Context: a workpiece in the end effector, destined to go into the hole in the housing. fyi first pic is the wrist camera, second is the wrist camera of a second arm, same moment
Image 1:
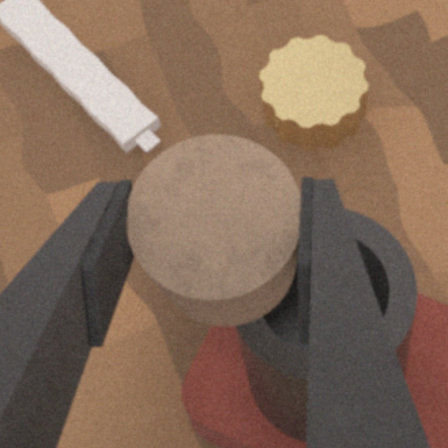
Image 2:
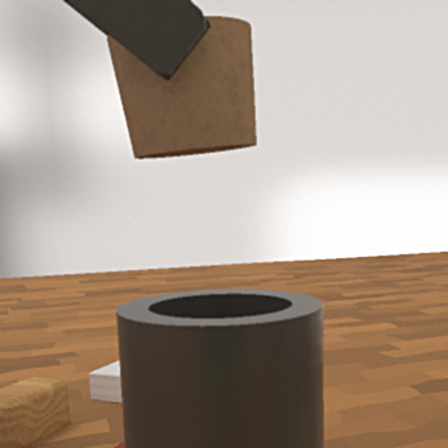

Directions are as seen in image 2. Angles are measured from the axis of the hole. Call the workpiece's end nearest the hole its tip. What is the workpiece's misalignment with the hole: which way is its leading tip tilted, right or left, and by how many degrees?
Right, 5.7 degrees
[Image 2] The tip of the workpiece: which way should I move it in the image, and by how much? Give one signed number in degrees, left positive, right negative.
5.7°
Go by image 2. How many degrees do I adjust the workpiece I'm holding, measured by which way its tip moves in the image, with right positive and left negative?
-5.7°
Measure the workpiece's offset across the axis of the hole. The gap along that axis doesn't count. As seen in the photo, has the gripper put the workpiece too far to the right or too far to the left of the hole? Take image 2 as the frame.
It has put it too far to the left.
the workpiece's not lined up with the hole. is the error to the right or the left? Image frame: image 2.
to the left
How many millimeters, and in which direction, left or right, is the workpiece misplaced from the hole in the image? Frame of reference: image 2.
3.8 mm, left
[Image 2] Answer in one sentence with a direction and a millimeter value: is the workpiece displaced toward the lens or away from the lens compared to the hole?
It is displaced 18.1 mm away from the lens.
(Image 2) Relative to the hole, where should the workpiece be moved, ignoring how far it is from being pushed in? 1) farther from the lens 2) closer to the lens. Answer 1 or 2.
2
